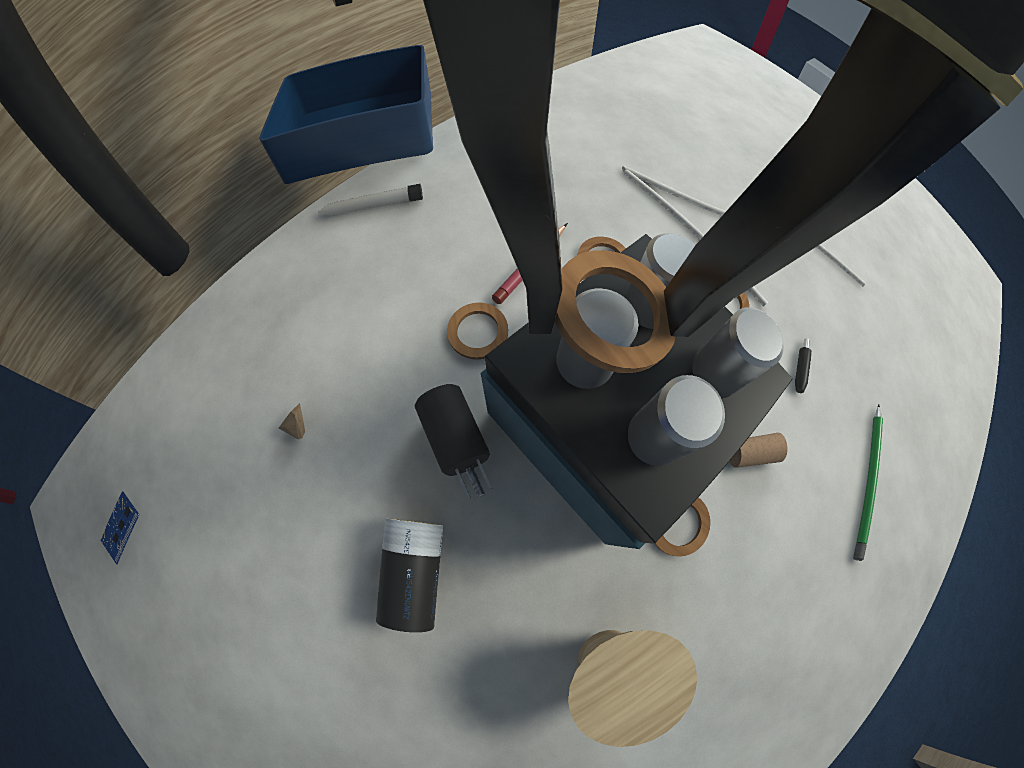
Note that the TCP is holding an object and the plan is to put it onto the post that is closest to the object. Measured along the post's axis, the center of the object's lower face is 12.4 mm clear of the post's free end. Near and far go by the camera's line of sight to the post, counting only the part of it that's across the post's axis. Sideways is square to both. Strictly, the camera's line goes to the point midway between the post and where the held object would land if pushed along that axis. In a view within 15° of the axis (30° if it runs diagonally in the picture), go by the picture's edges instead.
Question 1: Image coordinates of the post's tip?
x=604, y=316
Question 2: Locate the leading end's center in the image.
x=614, y=311
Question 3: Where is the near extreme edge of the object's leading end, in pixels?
x=592, y=364
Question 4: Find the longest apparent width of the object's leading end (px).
132
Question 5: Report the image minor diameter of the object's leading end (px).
102
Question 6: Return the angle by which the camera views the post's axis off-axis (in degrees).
31
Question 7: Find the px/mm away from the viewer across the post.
2.5
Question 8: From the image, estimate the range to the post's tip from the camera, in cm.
14.6 cm
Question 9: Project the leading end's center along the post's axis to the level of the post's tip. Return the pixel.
x=606, y=329
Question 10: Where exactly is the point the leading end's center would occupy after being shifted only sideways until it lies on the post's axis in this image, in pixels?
x=612, y=298
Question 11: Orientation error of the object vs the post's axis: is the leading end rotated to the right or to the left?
left
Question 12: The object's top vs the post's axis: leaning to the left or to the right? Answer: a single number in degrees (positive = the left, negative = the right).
-9
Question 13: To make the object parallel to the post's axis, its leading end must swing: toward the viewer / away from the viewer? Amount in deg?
5° away
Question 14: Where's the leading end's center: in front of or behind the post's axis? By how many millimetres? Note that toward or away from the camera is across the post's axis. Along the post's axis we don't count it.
4 mm in front
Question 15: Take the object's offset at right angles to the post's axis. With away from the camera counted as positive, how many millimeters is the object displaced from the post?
-4 mm
